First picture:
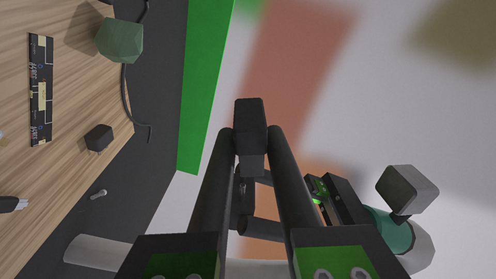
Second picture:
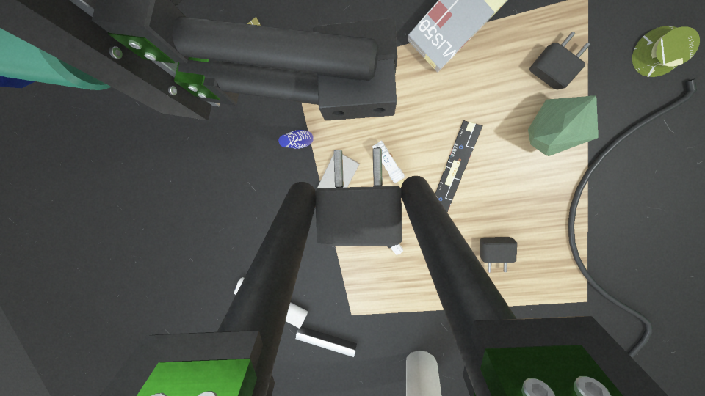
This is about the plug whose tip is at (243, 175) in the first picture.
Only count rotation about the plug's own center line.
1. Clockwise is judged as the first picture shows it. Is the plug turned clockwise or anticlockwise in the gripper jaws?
Clockwise
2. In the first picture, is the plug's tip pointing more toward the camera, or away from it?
Toward
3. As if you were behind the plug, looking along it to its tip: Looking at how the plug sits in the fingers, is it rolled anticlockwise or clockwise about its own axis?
Anticlockwise
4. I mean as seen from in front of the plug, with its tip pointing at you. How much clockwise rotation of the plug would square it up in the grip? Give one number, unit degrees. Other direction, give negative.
-6
